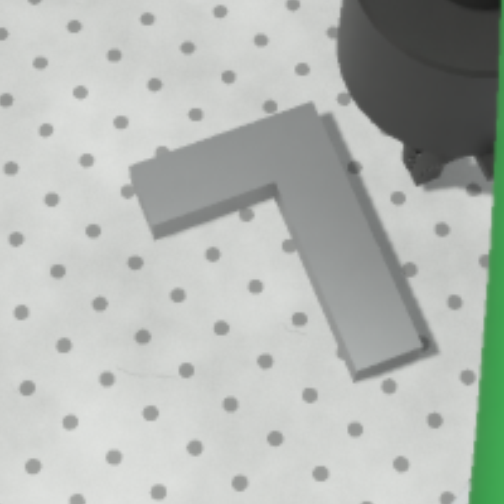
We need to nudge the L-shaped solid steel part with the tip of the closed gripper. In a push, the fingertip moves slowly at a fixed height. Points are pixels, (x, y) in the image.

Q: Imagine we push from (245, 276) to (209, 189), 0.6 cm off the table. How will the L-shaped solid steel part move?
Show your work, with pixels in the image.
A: In the image, it goes mostly up.
The center of mass is at (290, 220).
The push's line passes left of the center of mass.
Pushing up, left of the center of mass, turns it clockwise.
Answer: It slides, and turns clockwise by about 10° (seen from above).
